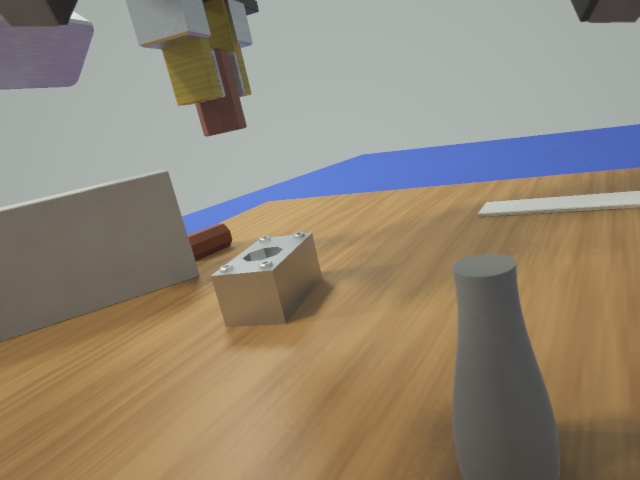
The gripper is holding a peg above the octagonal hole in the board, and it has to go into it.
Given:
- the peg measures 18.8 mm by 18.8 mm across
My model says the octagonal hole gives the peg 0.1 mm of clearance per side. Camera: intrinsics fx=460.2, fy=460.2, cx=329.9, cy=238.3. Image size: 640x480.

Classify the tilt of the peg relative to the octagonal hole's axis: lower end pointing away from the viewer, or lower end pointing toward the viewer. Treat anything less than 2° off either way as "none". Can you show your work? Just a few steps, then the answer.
If it were straight, the peg would be seen about 90° from end-on
It's seen about 90° from end-on
Its top leans 90 - 90 = 0°
Final answer: none
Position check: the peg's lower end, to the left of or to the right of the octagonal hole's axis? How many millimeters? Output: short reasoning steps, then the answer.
Lower end at (225, 132), octagonal hole at (262, 253)
Gap along the axis ≈ 59.7 mm
Pushed straight in, it lands at (257, 251)
Its miss has a component of 4.8 px to the left
Scale that way ≈ 2.04 px/mm
Offset = 4.8 / 2.04 = 2.4 mm
Final answer: Left, 2.4 mm
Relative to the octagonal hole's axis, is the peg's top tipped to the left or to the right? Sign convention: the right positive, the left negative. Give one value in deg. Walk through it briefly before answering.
Lower end at (225, 132)
10 mm back along its center line: (220, 110)
If it were straight, that would be at (220, 110)
The difference has a component of 0.1 px to the left
At about 2.19 px/mm, that's 0.1 / 2.19 = 0.0 mm
Its top leans asin(0.0 / 10) = 0° that way
Final answer: 0
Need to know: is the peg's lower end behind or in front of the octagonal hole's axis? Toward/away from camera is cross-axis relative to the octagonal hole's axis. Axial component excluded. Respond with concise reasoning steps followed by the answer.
Lower end at (225, 132), octagonal hole at (262, 253)
Gap along the axis ≈ 59.7 mm
Pushed straight in, it lands at (257, 251)
Its miss has a component of 3.6 px away from the viewer
Scale that way ≈ 0.53 px/mm
Offset = 3.6 / 0.53 = 6.8 mm
Final answer: Behind
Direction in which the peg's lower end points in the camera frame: [0.21, 0.94, 0.27]
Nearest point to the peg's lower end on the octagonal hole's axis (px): (231, 131)
